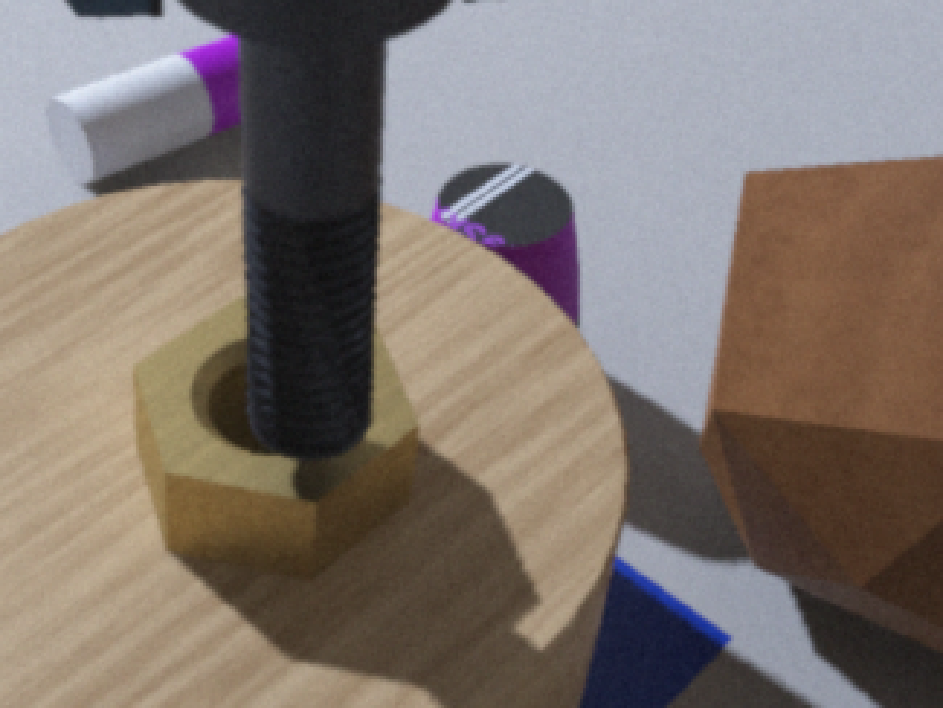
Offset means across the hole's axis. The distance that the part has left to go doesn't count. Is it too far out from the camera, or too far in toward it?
Too far in toward the camera, 7 mm.
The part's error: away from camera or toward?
Toward the camera.
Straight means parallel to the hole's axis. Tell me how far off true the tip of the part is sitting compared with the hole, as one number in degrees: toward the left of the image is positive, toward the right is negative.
-2°
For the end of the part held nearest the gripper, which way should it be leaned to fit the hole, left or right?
right
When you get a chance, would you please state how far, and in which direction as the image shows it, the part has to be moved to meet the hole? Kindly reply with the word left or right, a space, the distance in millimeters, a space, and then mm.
left 3 mm
